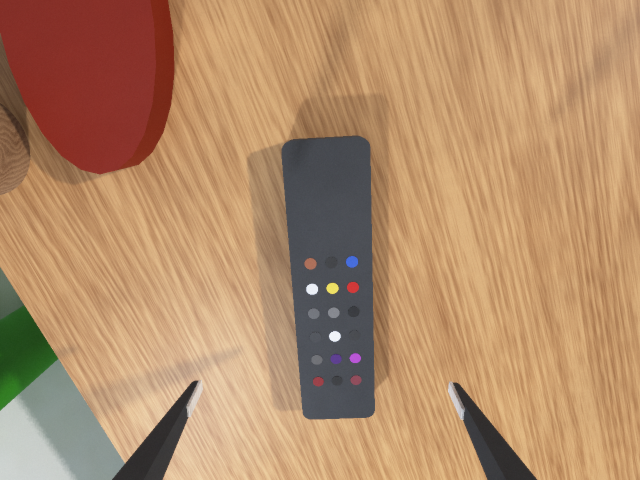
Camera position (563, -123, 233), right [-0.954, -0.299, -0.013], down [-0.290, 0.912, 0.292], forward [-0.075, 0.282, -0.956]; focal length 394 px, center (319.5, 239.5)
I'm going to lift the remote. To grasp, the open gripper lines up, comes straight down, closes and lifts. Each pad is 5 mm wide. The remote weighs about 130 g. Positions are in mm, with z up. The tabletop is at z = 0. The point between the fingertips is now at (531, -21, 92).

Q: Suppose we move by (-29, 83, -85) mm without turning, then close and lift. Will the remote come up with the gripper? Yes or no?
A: No
